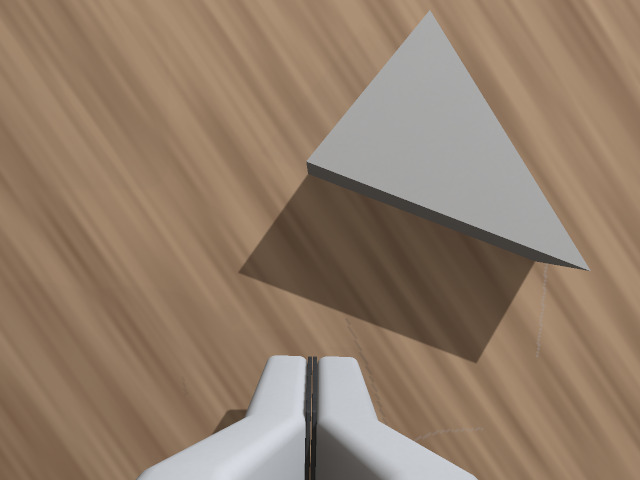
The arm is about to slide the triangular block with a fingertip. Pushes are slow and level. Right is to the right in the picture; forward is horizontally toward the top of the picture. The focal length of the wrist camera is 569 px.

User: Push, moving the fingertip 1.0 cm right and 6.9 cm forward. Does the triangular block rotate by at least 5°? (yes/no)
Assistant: yes

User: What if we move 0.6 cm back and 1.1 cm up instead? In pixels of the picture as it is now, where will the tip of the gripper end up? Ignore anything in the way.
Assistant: [311, 449]

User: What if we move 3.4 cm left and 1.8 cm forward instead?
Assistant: [158, 325]

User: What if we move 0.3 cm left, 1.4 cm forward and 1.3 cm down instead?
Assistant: [298, 331]

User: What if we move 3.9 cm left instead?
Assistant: [135, 404]

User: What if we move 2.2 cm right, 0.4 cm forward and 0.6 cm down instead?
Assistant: [407, 379]
